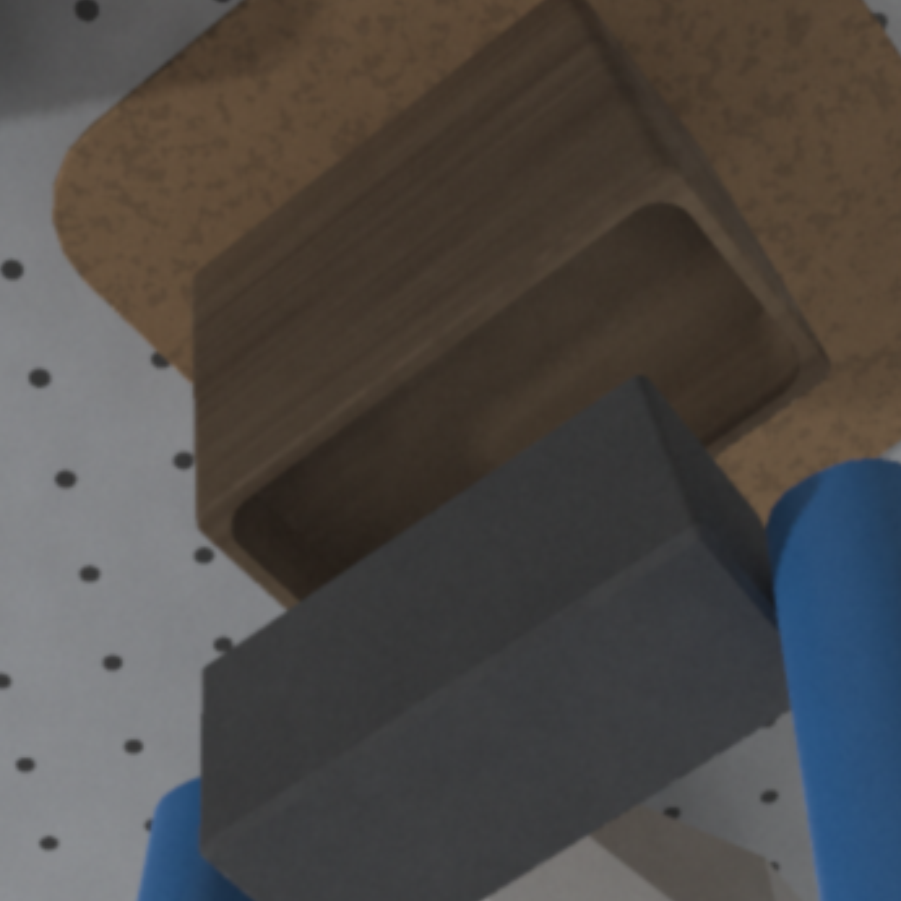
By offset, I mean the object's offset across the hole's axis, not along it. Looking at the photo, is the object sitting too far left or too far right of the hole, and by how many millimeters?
Too far left, 6.0 mm
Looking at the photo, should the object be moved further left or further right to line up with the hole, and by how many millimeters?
Further right, 6.0 mm
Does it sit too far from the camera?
Yes.
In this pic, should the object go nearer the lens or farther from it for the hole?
Nearer
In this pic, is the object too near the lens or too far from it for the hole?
Too far
